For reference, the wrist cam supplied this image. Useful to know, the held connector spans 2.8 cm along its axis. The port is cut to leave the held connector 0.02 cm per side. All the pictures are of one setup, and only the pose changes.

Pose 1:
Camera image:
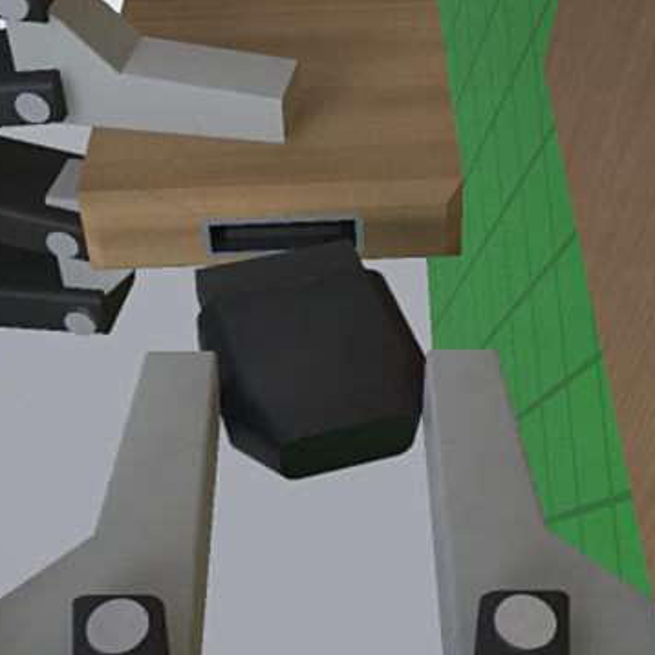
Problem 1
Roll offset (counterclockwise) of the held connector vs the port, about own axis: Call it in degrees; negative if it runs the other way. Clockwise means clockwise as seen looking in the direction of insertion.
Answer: -3

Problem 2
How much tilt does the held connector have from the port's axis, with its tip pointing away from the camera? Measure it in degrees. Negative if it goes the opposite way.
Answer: +2

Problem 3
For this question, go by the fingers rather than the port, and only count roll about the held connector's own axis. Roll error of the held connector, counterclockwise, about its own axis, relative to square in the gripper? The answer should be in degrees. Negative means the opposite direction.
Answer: 0

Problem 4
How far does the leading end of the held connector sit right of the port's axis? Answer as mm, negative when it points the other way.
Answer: -1.0

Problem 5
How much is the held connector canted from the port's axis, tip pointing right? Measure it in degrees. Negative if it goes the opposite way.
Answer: -16

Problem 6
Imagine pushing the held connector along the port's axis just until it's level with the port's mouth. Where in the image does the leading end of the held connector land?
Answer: (277, 187)

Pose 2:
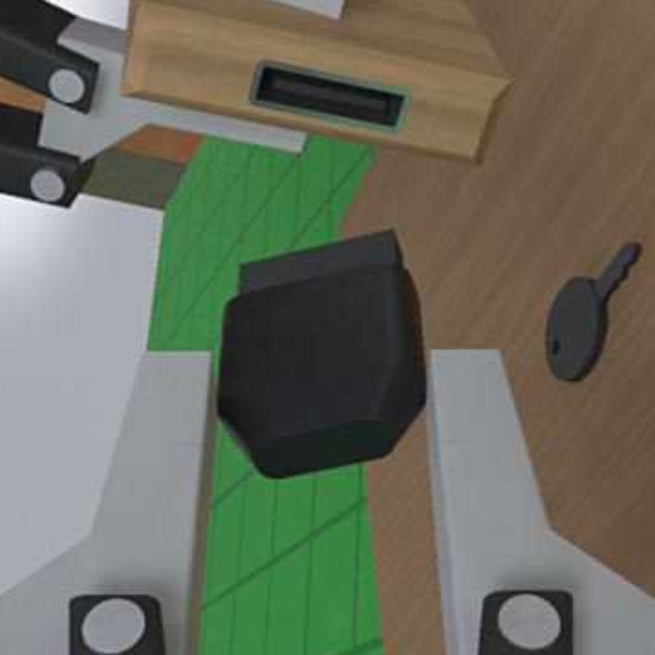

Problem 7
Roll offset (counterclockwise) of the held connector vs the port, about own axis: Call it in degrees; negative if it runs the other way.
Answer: +32

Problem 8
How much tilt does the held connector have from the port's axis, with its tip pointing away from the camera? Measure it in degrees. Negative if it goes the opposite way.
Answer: -9

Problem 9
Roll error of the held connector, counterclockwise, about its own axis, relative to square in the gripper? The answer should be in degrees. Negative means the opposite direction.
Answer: +17

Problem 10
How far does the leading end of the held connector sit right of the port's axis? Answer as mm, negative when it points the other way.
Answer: -5.3

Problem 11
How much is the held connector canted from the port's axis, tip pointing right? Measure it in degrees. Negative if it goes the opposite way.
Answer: +8

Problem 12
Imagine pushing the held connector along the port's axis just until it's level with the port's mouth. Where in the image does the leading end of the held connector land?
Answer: (304, 171)

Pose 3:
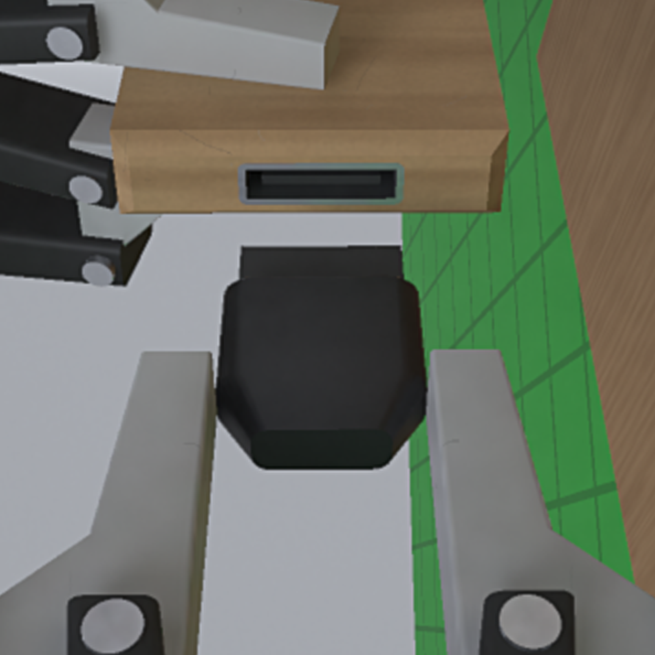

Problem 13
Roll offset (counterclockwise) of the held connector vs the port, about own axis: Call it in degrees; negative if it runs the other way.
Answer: 0

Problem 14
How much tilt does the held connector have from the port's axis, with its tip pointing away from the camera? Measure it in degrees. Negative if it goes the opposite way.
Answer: 0

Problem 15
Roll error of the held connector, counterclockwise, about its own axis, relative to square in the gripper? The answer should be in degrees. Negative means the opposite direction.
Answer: 0

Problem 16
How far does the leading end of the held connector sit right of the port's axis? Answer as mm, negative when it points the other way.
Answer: 0.0

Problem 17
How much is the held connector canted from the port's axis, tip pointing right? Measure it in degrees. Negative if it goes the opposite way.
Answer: 0

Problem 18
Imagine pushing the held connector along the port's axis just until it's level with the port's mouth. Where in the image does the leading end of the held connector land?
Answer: (321, 184)

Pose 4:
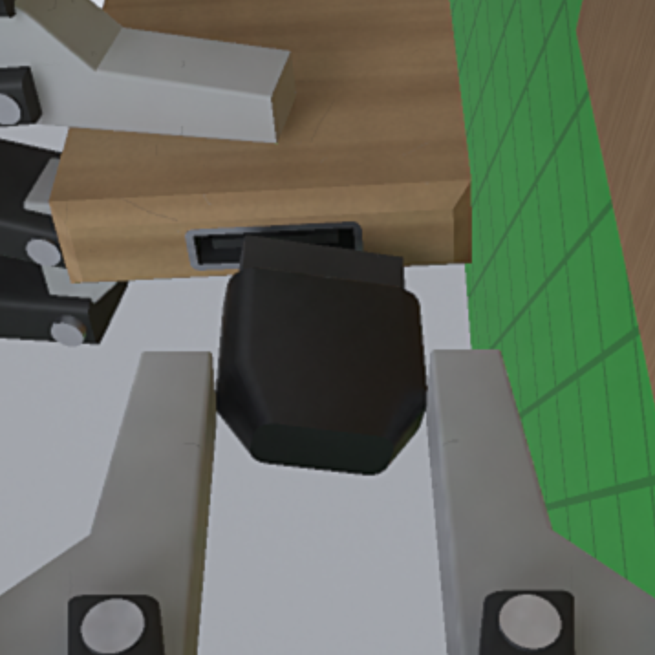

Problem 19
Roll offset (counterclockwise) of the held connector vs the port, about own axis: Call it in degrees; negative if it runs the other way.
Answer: -15

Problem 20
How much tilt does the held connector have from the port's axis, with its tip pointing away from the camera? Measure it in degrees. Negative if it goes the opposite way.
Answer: +2

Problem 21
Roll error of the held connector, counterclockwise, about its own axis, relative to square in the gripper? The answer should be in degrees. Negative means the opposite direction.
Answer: -11

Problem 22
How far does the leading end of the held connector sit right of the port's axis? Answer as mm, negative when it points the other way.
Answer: +5.2

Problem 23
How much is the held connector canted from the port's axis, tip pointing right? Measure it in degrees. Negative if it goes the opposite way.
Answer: -1

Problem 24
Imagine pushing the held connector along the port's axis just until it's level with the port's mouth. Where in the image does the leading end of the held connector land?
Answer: (321, 244)

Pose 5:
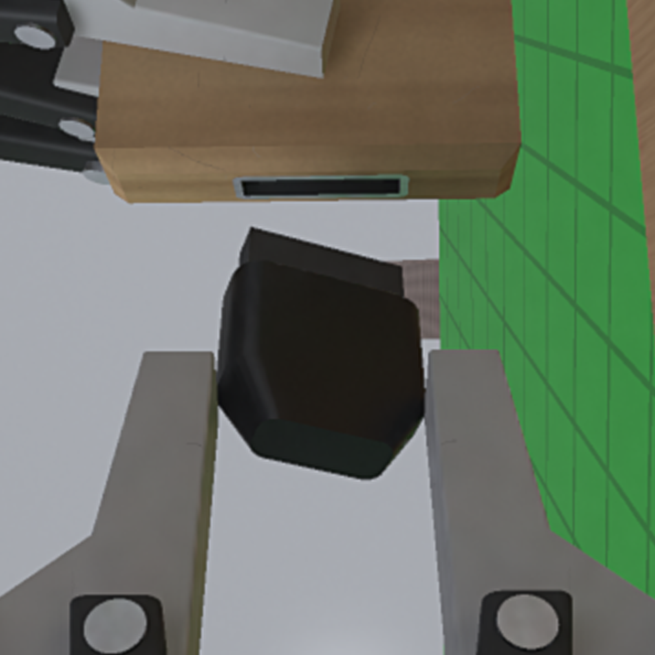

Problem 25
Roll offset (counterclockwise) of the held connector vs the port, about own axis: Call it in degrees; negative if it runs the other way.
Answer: -21

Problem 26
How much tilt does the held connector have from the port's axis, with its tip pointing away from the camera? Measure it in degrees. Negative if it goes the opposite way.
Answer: +28

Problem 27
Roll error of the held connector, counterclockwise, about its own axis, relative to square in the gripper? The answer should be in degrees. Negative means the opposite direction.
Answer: -19

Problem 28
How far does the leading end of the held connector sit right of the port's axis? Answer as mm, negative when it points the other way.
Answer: 0.0

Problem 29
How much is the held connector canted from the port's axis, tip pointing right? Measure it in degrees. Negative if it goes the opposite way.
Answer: 0

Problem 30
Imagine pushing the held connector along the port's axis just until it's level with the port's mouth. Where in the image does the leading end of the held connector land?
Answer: (321, 186)

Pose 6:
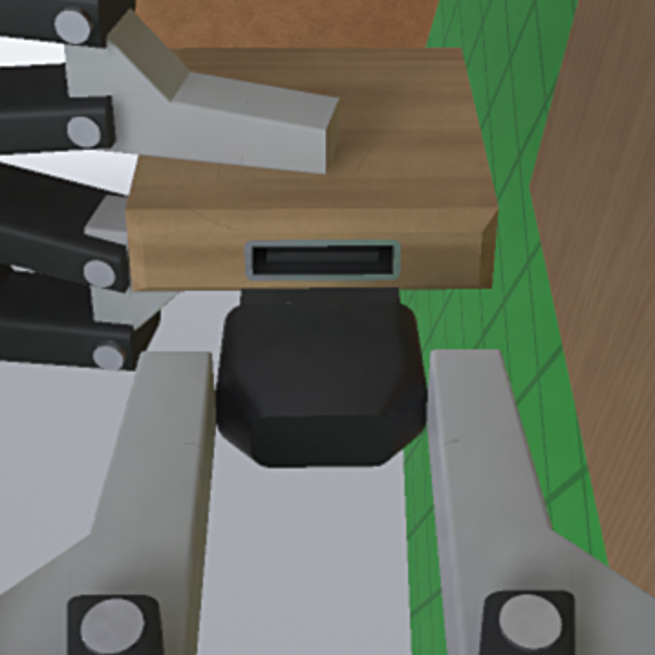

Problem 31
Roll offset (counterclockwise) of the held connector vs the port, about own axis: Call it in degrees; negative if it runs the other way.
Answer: 0

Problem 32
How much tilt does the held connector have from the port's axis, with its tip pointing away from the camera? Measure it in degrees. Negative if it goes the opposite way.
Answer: +8

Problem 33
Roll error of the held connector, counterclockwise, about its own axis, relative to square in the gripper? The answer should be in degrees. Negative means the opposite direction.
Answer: 0

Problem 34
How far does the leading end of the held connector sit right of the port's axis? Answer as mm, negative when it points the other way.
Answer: -0.4

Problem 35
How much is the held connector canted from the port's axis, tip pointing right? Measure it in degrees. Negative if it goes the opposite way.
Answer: 0

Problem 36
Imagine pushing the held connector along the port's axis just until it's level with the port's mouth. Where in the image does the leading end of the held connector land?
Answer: (319, 218)

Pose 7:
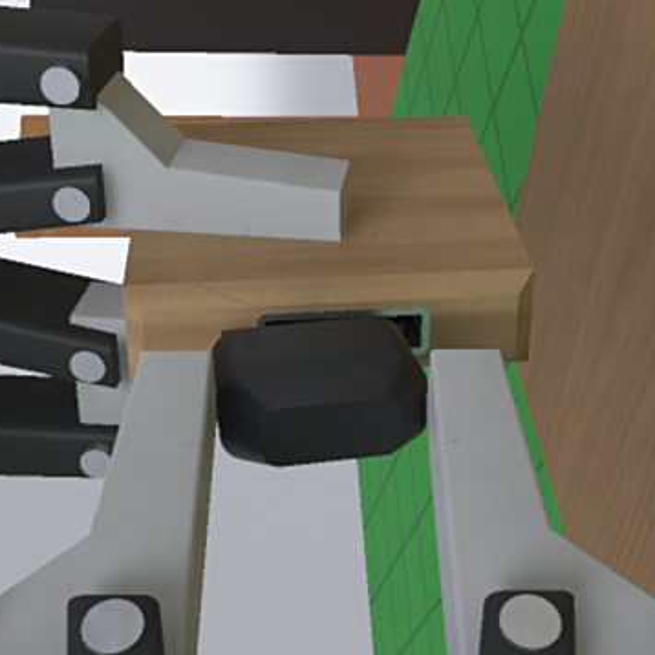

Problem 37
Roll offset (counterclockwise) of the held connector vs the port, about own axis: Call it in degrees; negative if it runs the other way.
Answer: +2

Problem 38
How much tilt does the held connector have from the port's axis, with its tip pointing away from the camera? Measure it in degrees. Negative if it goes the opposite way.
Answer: +13

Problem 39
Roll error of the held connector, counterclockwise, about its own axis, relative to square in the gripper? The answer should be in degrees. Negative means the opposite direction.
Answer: +3

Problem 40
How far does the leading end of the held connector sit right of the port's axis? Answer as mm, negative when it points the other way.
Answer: -5.0

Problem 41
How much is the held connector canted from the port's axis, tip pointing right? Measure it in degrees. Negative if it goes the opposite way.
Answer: -5

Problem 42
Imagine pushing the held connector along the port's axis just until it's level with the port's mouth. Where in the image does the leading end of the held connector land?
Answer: (299, 334)

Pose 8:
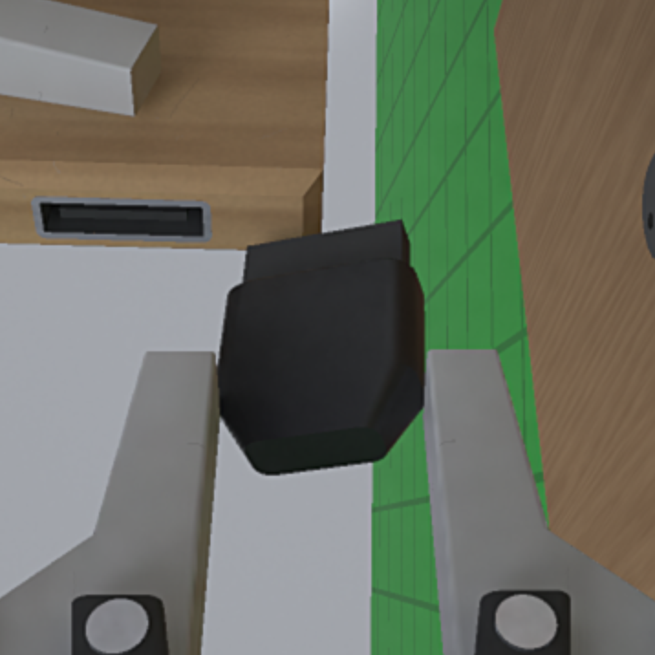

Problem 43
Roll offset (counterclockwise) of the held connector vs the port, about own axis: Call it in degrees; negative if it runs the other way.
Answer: +17

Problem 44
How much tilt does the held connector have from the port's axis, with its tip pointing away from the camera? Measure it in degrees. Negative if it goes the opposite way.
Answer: -3

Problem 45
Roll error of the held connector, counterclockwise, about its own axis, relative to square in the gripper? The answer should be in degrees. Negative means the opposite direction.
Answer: +16

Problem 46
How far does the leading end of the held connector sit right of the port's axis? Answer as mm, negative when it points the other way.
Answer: +23.0

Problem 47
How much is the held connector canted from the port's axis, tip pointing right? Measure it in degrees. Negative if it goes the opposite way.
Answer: +1

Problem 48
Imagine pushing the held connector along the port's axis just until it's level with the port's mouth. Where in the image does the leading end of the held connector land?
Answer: (329, 225)
